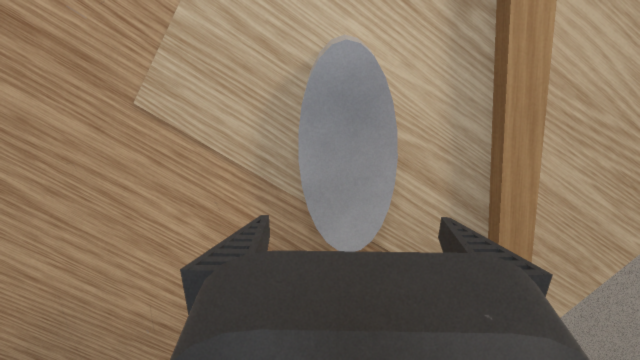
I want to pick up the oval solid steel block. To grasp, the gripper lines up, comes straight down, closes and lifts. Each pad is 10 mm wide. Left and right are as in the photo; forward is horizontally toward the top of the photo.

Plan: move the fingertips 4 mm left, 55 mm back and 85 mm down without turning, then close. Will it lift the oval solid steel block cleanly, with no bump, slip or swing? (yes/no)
no

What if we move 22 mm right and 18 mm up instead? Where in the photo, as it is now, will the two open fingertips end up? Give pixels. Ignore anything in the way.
[323, 252] and [513, 255]

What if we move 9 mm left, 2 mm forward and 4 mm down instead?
[247, 215] and [414, 217]

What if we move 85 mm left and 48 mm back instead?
[90, 313] and [238, 315]

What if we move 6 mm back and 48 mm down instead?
[282, 184] and [414, 185]
